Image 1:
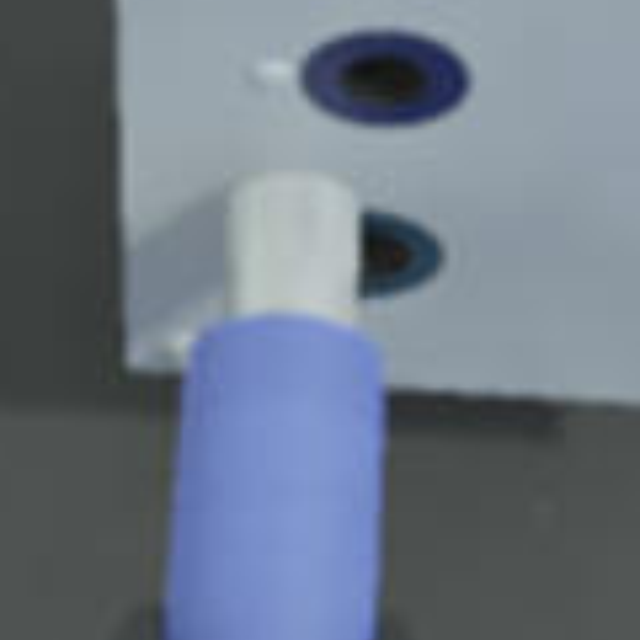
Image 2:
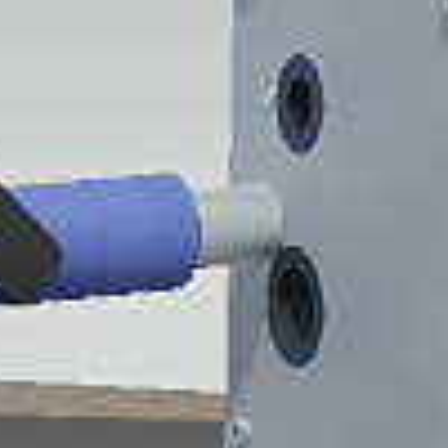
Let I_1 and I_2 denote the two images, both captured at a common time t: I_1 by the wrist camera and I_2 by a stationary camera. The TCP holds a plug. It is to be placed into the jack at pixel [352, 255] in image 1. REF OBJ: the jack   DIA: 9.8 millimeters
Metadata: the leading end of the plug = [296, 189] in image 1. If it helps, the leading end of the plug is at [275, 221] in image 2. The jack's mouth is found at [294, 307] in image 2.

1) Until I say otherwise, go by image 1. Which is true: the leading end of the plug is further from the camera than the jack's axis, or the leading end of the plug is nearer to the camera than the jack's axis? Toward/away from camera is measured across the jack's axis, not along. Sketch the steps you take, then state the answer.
Image 1: tip at [296, 189], jack at [352, 255]
Image 2: tip at [275, 221], jack at [294, 307]
Let g be the gap along the axis, d the offset away from image 1's camera, and s the offset to the right in image 1
s ≈ -4.5 mm
In image 1 it looks -4.8 mm out along the axis: 0.87 g + 0.49 d + 0.01 s = -4.8
In image 2 it looks -10.6 mm across the axis (down is positive): 0.99 d + 0.12 s = -10.6
Solving: g = 0.3 mm, d = -10.2 mm
Final answer: Nearer
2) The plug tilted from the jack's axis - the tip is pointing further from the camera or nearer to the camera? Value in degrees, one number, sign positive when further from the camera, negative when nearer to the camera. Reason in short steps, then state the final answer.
Tip at [296, 189]
30 mm back along its center line: [273, 567]
If it were straight, that would be at [278, 563]
The difference has a component of 3.9 px further from the camera
At about 5.1 px/mm, that's 3.9 / 5.1 = 0.8 mm
Its rear end leans asin(0.8 / 30) = 2° that way, so its tip points nearer to the camera
Final answer: -2
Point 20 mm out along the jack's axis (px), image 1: [344, 486]
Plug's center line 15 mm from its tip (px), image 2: [166, 231]
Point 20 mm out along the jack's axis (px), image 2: [150, 318]
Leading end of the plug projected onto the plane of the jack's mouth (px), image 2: [277, 221]
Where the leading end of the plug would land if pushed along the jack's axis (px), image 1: [296, 186]
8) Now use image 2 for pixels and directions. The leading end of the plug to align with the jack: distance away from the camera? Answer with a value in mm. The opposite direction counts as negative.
-3.5
